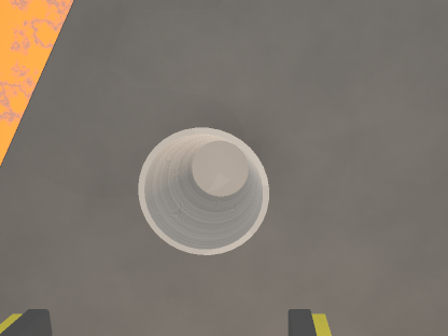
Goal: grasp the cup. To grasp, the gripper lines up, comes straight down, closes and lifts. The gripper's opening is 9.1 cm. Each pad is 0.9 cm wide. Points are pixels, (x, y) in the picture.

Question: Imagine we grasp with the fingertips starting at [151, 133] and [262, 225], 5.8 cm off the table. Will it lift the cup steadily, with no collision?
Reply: Yes.
